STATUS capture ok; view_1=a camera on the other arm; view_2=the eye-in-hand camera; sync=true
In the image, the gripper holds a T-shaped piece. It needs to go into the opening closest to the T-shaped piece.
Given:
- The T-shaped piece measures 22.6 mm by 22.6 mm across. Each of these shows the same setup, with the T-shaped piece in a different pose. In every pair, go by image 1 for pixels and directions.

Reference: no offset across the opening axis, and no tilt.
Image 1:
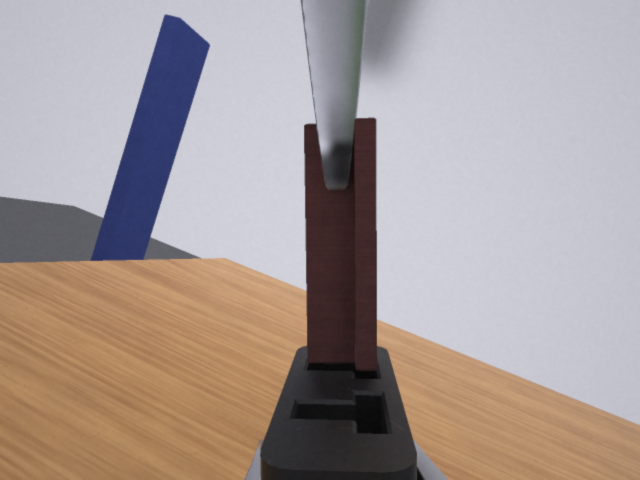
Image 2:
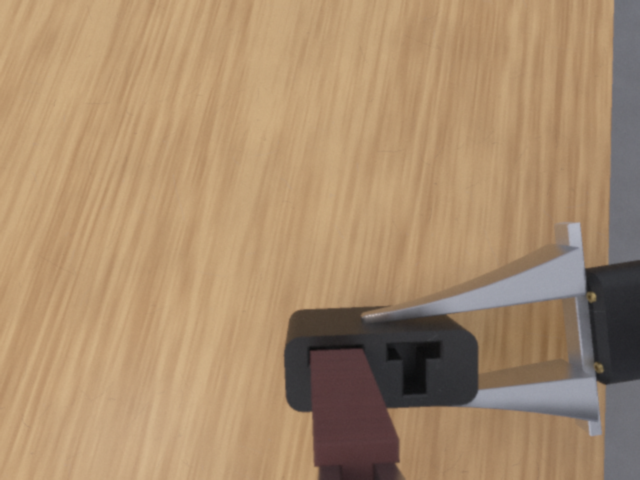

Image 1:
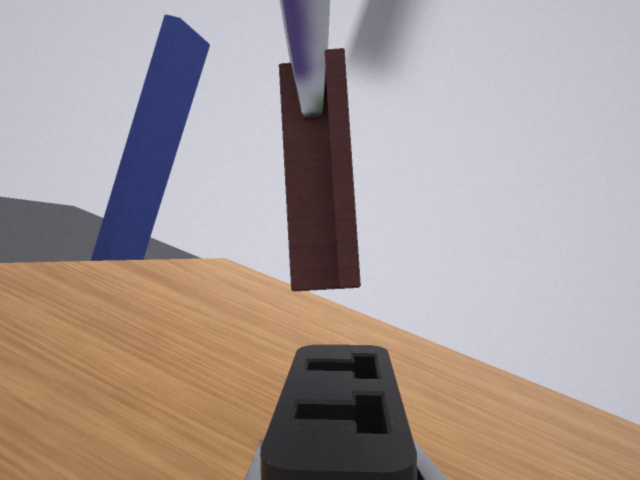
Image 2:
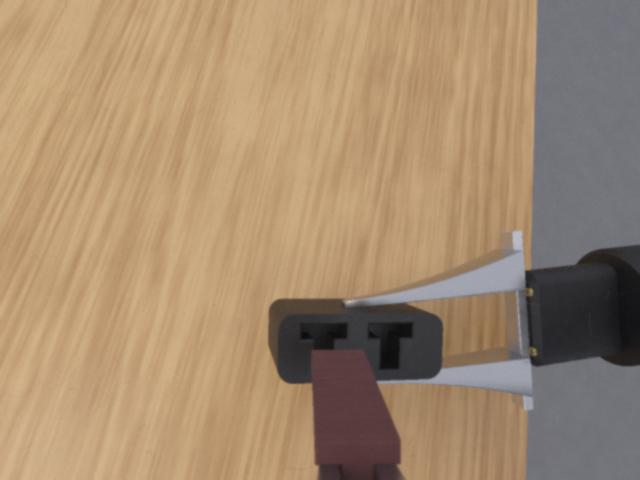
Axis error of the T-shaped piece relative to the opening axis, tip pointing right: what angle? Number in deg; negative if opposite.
+3.0
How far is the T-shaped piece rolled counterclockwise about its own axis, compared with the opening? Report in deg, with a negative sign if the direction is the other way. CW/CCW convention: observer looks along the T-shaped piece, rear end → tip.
+1.7
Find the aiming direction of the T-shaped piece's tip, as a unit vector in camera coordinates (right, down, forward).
[0.06, 0.99, -0.09]
